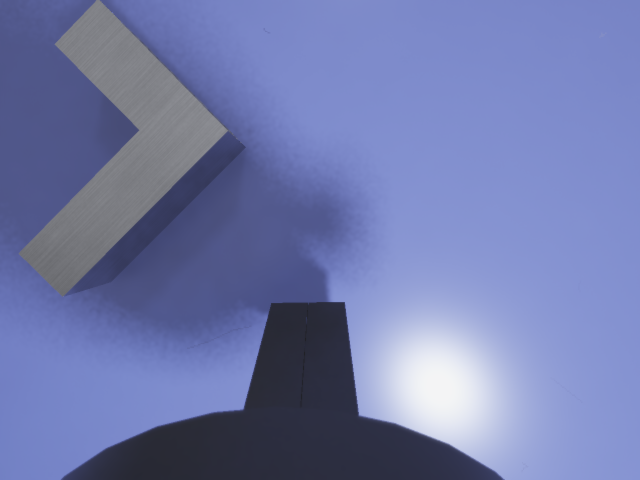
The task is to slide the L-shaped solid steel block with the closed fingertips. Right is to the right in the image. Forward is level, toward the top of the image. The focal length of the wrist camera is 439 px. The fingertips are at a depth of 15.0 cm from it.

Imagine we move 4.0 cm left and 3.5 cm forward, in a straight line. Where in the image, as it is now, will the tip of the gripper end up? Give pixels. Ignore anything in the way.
(189, 218)

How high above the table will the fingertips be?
1.4 cm

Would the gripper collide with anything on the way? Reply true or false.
true

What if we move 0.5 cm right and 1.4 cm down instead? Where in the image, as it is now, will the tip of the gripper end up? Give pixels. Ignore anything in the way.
(322, 312)

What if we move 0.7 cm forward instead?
(308, 301)
